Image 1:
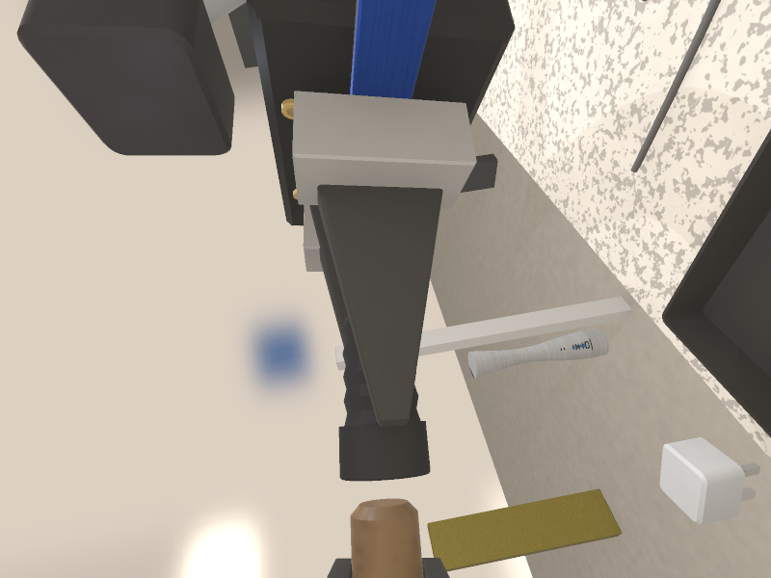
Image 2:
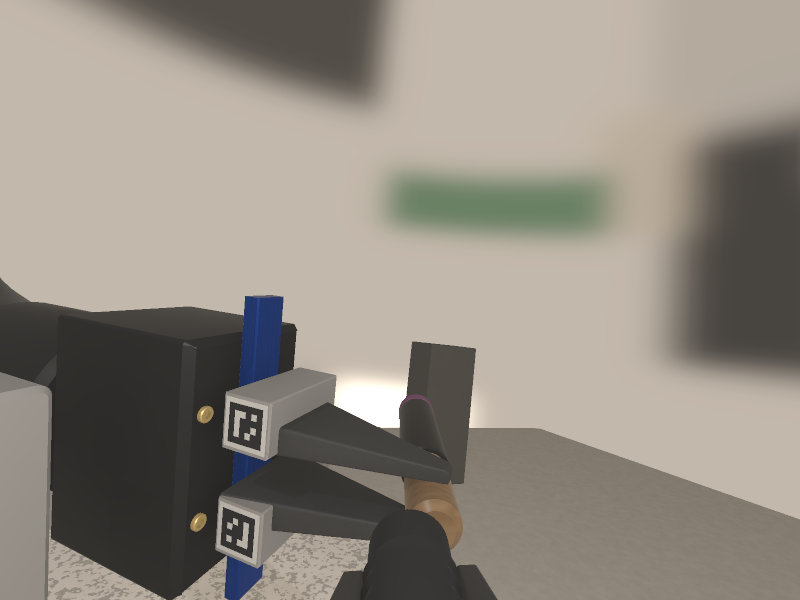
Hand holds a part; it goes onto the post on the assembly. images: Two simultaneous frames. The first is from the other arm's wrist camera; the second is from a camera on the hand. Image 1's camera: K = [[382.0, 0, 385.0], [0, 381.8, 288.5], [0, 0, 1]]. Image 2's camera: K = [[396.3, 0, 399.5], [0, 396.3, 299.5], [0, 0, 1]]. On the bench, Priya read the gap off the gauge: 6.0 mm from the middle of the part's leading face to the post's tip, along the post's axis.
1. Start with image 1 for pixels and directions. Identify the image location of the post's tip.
(383, 502)
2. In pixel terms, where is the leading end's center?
(385, 475)
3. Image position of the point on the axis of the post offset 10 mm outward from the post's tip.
(380, 453)
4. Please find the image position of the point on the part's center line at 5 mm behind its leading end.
(383, 449)
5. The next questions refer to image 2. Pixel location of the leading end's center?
(408, 547)
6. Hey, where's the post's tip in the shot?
(435, 531)
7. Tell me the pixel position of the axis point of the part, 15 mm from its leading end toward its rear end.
(411, 596)
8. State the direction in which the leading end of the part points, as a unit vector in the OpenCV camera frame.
[-0.01, -0.02, 1.00]
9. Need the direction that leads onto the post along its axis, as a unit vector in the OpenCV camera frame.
[-0.01, -0.02, 1.00]
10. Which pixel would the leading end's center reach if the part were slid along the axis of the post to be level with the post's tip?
(408, 532)
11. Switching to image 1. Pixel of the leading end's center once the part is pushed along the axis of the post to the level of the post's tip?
(387, 507)
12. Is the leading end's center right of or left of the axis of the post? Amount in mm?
right, 0.7 mm
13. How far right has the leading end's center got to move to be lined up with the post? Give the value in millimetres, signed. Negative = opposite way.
-0.7
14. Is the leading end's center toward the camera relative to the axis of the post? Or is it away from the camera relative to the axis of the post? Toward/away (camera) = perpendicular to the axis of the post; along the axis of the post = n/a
toward
